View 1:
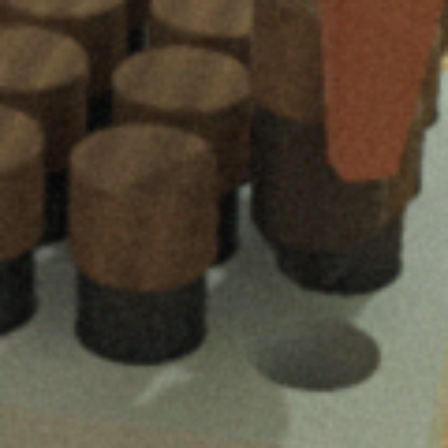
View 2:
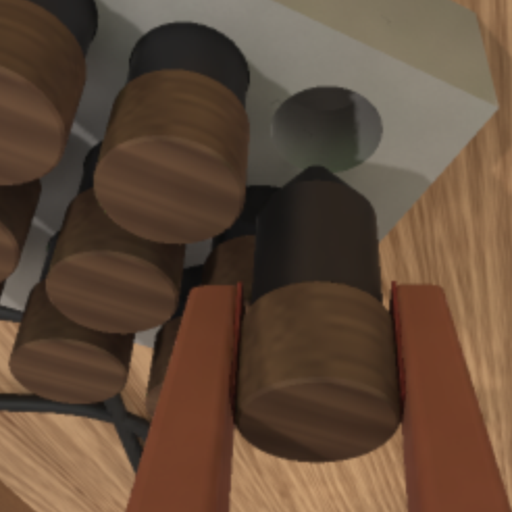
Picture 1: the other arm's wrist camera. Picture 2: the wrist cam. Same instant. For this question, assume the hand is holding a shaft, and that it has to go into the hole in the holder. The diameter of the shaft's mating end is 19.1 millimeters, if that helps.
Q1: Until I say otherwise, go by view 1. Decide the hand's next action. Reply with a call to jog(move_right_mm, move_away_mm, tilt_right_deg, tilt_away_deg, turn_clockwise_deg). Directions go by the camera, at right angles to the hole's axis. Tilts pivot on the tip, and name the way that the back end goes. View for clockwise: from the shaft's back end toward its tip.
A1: jog(1.0, -1.6, 0, 0, 0)
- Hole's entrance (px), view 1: (313, 352)
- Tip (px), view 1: (311, 283)
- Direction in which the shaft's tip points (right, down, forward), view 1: [-0.04, 0.86, 0.50]
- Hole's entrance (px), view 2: (326, 131)
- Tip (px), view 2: (316, 175)
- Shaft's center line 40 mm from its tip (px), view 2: (317, 378)
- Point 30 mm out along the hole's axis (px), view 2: (329, 259)
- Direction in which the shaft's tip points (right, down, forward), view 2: [-0.01, -0.74, 0.67]
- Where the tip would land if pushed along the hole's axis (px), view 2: (316, 133)
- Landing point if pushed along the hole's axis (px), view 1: (307, 345)
